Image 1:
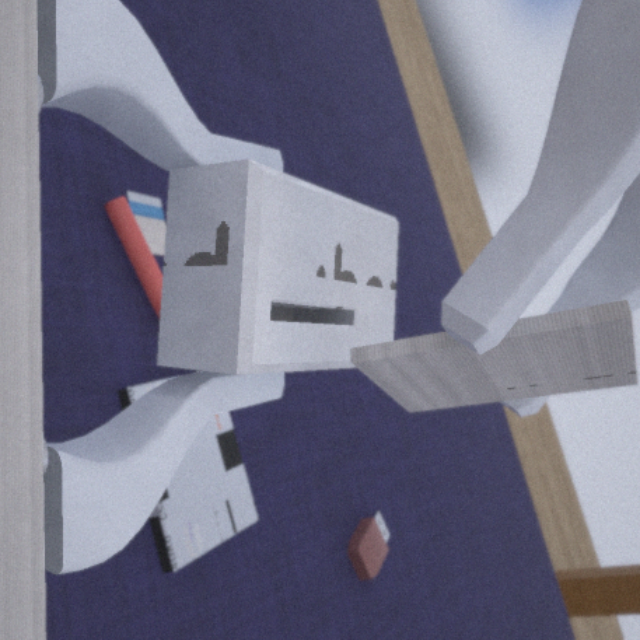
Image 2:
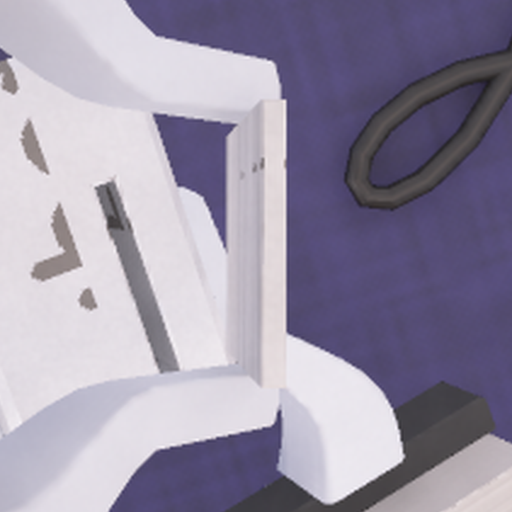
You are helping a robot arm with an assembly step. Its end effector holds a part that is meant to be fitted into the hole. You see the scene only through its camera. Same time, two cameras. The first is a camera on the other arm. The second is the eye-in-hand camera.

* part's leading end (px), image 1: [382, 383]
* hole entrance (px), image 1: [318, 315]
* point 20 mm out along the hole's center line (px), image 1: [447, 320]
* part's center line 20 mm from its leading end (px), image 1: [529, 362]
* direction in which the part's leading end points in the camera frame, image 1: [-0.87, 0.21, 0.44]
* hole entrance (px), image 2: [139, 281]
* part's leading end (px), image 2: [235, 243]
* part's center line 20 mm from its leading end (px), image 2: [256, 243]
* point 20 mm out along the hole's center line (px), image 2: [193, 297]
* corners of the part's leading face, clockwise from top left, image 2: [226, 136], [244, 137], [244, 350], [226, 350]
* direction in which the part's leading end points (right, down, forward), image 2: [-0.12, -0.02, 0.99]
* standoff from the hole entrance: 10 mm
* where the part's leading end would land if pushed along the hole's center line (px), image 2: [205, 239]
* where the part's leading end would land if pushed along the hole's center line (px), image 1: [321, 376]
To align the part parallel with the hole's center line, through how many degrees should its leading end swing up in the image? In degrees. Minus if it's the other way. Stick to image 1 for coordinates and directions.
13.6
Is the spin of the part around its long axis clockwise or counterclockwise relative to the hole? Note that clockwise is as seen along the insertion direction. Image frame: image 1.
clockwise
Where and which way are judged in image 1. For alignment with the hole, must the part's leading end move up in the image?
yes
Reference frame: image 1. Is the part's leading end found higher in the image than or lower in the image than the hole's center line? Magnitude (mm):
9 mm lower
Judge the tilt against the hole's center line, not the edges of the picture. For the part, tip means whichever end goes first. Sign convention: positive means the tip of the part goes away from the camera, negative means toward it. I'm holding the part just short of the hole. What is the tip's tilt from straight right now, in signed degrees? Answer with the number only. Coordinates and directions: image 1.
-7.6
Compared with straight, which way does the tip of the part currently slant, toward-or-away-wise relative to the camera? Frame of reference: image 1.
Toward the camera
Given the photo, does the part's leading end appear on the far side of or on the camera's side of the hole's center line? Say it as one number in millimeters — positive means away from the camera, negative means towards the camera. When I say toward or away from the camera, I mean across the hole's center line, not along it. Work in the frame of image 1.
2
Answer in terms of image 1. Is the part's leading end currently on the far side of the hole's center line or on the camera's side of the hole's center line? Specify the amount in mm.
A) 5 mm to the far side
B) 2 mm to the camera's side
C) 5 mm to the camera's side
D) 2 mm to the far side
D
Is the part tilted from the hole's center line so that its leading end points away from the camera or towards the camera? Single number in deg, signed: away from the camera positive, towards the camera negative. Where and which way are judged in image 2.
15.6
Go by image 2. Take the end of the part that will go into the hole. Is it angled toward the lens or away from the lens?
Away from the lens
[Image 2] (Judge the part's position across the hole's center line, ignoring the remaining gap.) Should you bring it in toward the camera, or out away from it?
In toward the camera
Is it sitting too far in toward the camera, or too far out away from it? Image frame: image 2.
Too far out away from it
